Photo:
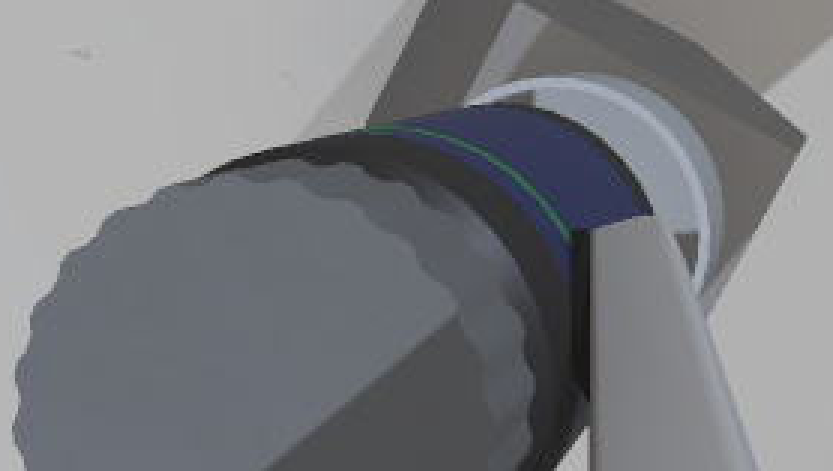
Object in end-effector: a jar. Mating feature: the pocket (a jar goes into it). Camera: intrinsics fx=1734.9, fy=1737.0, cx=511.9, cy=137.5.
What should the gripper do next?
It's lined up and straight, so guide it straight in.
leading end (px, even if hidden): [506, 261]
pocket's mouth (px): [553, 233]
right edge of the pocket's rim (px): [699, 237]
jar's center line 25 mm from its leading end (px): [448, 299]
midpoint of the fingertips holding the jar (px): [387, 313]
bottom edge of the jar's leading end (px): [507, 401]
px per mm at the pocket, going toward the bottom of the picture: 8.2
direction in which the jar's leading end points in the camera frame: [0.21, -0.07, 0.97]
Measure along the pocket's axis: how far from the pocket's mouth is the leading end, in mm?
Can't tell exactly when looking along the axis: about 15 to 37 mm. A side view would settle it.
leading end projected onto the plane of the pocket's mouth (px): [554, 230]
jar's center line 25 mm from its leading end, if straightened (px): [450, 299]
